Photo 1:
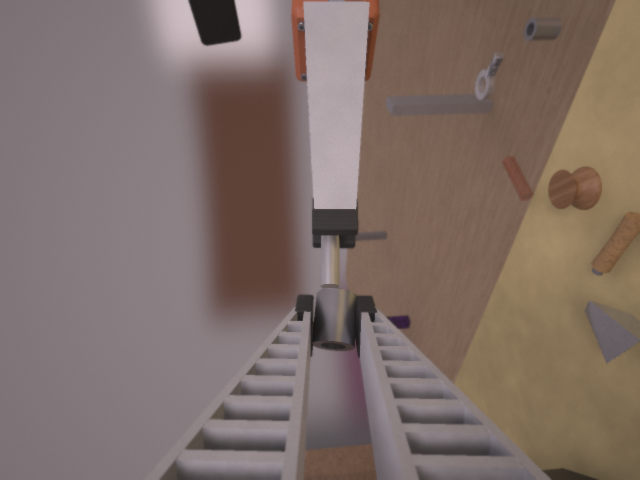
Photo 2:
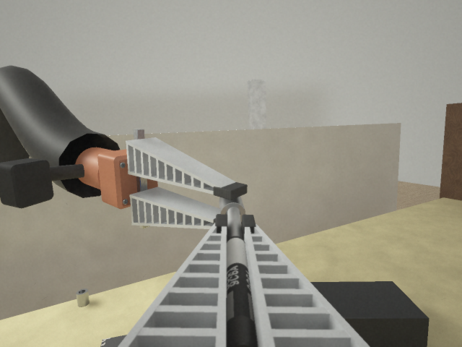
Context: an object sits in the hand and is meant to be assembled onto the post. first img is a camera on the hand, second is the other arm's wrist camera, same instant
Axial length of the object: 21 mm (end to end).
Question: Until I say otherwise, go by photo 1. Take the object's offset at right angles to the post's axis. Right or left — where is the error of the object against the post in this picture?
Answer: Right
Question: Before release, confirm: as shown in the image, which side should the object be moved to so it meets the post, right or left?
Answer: Left
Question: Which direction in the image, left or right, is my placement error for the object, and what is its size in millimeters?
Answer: Right, 2.9 mm
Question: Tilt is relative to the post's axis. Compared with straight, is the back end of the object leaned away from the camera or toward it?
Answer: Toward the camera
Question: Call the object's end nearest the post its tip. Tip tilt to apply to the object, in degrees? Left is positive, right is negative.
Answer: +4°
